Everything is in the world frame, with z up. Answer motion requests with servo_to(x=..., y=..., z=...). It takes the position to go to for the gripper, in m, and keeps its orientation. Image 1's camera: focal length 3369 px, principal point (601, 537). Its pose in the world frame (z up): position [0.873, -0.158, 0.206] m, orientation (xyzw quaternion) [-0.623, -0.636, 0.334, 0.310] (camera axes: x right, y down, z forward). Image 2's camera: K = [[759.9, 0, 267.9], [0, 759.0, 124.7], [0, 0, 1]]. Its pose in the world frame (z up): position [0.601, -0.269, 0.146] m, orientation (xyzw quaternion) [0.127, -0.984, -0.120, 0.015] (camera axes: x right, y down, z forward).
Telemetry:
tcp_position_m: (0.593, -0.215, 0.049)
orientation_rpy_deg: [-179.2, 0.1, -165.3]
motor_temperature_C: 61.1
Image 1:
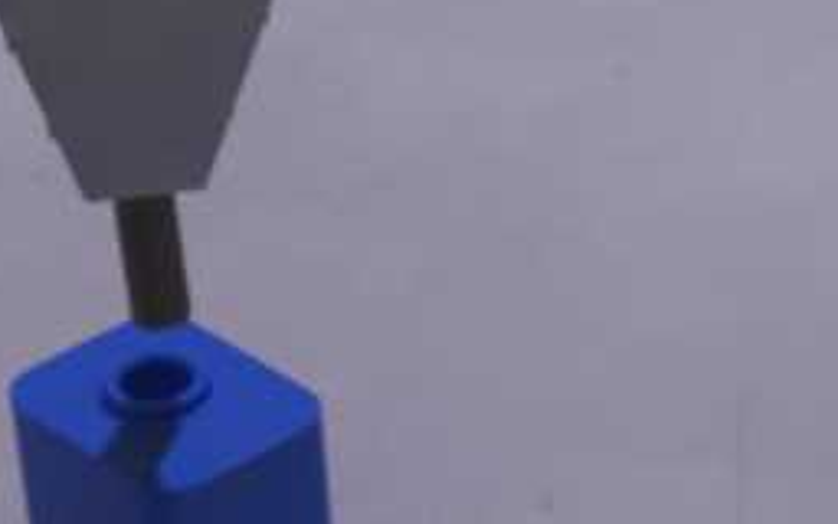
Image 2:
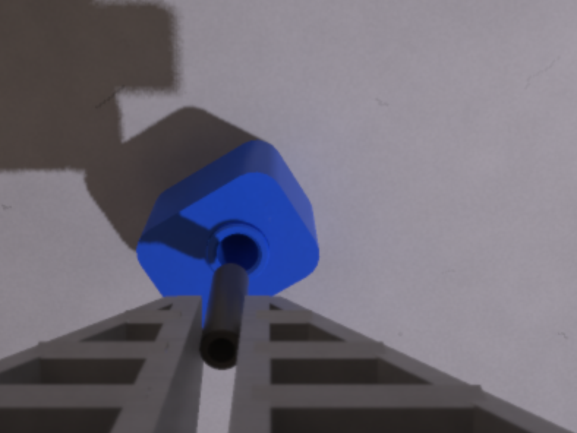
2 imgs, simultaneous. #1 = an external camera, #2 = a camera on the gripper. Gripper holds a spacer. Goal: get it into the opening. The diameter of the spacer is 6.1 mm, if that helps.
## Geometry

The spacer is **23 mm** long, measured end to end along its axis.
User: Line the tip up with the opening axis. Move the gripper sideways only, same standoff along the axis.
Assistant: servo_to(x=0.592, y=-0.216, z=0.049)
